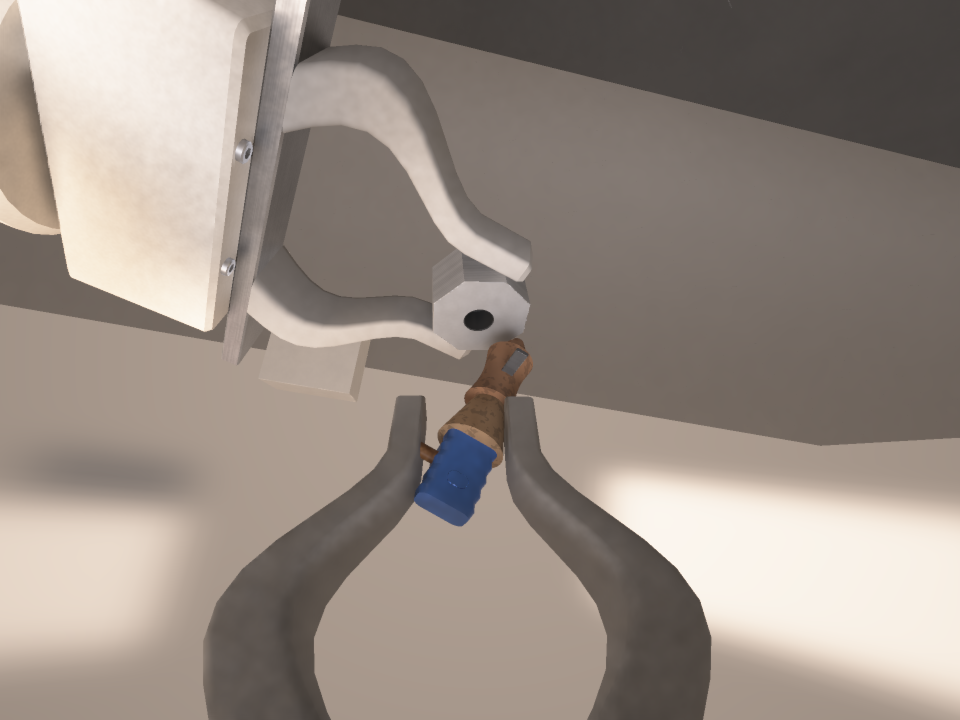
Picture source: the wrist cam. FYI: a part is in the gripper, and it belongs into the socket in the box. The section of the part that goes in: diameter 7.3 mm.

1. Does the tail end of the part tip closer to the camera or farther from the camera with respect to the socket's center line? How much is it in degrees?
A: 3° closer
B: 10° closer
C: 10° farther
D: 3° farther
B
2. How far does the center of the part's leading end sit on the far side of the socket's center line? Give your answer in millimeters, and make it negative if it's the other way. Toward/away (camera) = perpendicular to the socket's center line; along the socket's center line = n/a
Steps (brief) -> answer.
Tip at [517, 342], socket at [478, 320]
Gap along the axis ≈ 2.1 mm
Pushed straight in, it lands at [516, 337]
Its miss has a component of 22.6 px farther from the camera
Scale that way ≈ 2.3 px/mm
Offset = 22.6 / 2.3 = 9.8 mm
=> 9.8
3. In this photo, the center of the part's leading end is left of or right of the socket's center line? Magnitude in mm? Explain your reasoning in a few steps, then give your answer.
Tip at [517, 342], socket at [478, 320]
Gap along the axis ≈ 2.1 mm
Pushed straight in, it lands at [516, 337]
Its miss has a component of 35.0 px right
Scale that way ≈ 3.36 px/mm
Offset = 35.0 / 3.36 = 10.4 mm
=> Right, 10.4 mm
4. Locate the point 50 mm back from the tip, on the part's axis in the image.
[453, 481]
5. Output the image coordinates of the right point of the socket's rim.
[492, 318]
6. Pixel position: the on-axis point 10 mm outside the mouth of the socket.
[481, 346]
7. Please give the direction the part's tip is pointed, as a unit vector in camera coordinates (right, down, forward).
[0.35, -0.66, 0.67]
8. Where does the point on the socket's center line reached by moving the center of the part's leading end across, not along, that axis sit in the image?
[479, 325]
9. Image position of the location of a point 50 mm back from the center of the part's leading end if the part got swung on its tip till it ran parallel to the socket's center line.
[548, 503]
